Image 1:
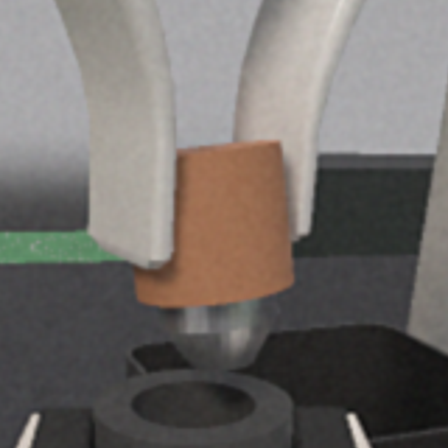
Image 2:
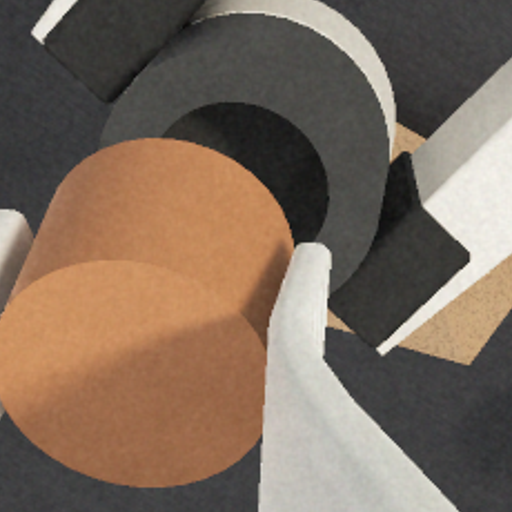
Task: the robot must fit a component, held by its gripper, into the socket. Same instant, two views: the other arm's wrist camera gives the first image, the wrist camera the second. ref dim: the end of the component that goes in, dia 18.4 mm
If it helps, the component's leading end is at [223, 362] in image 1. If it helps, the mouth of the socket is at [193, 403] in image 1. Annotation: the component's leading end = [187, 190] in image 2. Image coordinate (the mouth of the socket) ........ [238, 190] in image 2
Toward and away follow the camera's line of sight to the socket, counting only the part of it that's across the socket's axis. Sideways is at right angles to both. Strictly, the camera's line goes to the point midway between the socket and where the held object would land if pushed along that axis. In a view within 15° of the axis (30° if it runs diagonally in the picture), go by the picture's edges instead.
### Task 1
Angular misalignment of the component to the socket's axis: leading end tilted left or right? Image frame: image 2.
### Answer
left
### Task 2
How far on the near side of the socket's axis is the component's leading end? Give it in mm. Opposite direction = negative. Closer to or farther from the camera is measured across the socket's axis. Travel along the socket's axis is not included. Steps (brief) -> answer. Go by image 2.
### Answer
Image 2: leading end at [187, 190], socket at [238, 190]
Image 1: leading end at [223, 362], socket at [193, 403]
Let g be the gap along the axis, d the offset away from image 2's camera, and s the offset to the right in image 2
s ≈ -4.7 mm
In image 2 it looks 2.1 mm out along the axis: 0.41 g + 0.91 d + 0.03 s = 2.1
In image 1 it looks 6.4 mm out along the axis: 0.93 g + 0.36 d - 0.12 s = 6.4
Solving: g = 6.4 mm, d = -0.4 mm
Answer: 0.4
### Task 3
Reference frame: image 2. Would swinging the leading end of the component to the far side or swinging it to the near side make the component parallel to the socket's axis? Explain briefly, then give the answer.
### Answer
Leading end at [187, 190]
30 mm back along its center line: [138, 363]
If it were straight, that would be at [120, 326]
The difference has a component of 27.6 px to the far side
At about 9.97 px/mm, that's 27.6 / 9.97 = 2.8 mm
Its rear end leans asin(2.8 / 30) = 5° that way, so its leading end points to the near side
Answer: far side
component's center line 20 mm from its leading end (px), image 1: [209, 234]
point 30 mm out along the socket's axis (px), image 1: [193, 212]
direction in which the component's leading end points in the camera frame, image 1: [0.11, 0.97, 0.23]
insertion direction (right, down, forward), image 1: [0.00, 0.96, 0.29]
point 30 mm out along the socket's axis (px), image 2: [184, 319]
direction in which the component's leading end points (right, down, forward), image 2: [0.03, -0.63, 0.77]
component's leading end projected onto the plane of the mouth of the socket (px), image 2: [199, 167]
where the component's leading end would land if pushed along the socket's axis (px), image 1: [222, 400]
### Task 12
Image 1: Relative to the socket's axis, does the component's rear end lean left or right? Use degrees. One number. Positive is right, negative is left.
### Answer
-6
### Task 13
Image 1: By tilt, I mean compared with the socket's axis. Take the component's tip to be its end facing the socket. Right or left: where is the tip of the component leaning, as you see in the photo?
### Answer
right
